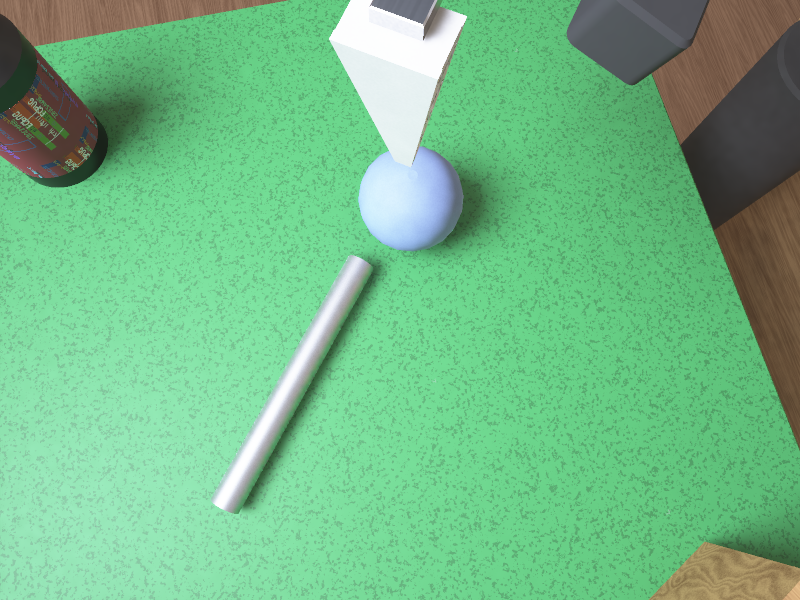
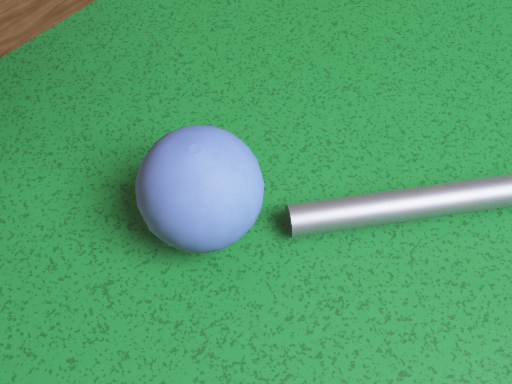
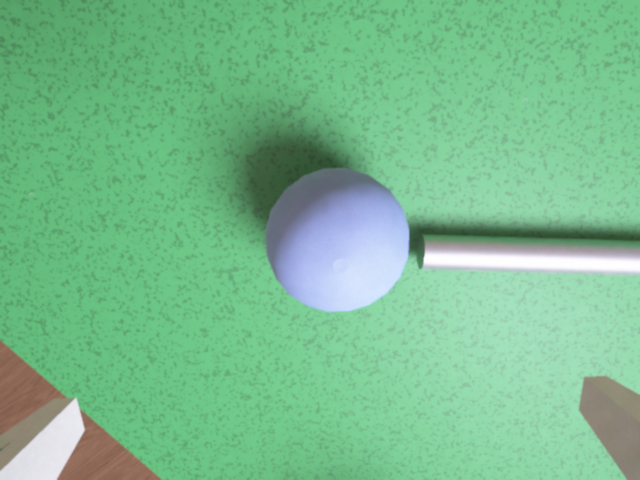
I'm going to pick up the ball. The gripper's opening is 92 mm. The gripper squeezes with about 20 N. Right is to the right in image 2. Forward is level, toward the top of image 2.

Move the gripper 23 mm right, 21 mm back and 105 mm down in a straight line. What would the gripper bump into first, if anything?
Nothing
